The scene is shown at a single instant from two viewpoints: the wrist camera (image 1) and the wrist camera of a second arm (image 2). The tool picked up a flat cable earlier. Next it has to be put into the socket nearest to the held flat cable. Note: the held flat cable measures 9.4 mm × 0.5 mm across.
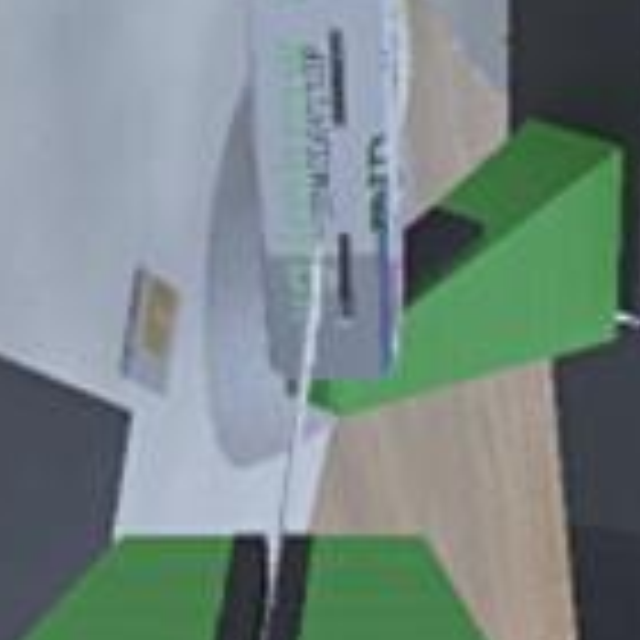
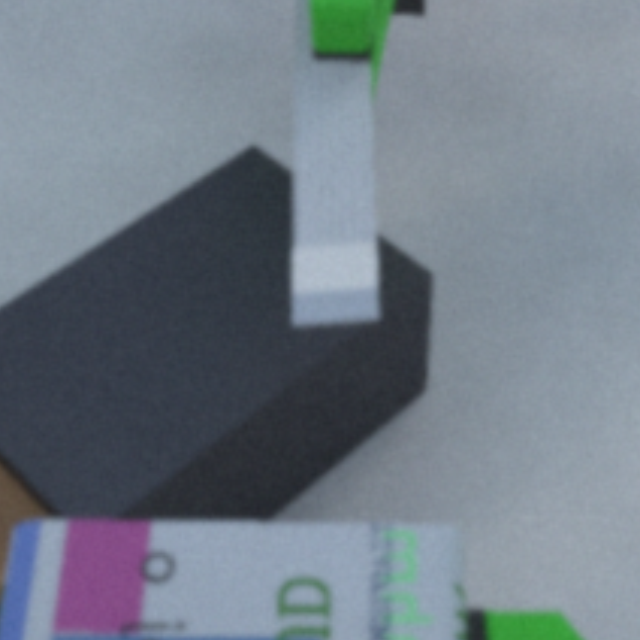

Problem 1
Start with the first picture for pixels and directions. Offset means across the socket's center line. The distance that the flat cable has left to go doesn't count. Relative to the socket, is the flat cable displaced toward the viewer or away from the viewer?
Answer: Away from the viewer

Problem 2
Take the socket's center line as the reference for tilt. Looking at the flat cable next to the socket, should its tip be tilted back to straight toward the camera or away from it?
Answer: Its tip should be tilted back away from the camera.

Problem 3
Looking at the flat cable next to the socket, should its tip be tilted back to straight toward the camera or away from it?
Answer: Its tip should be tilted back away from the camera.

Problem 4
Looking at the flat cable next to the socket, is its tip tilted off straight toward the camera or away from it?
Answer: Its tip is tilted off toward the camera.

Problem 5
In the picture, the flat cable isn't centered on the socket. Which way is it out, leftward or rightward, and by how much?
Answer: Rightward, 0.8 mm

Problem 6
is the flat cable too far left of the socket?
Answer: no

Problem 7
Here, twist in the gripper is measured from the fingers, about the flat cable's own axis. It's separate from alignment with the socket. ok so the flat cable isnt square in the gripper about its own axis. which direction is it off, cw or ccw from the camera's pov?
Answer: cw

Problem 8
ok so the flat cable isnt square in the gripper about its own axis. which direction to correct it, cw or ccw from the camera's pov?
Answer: ccw

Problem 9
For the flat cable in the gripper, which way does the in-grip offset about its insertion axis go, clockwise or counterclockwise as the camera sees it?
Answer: clockwise

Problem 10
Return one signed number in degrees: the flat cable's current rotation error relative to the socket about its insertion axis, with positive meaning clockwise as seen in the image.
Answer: 5.6

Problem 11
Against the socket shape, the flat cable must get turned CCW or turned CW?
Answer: CCW

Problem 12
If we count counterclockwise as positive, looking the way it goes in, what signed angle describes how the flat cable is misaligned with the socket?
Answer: -5.6°
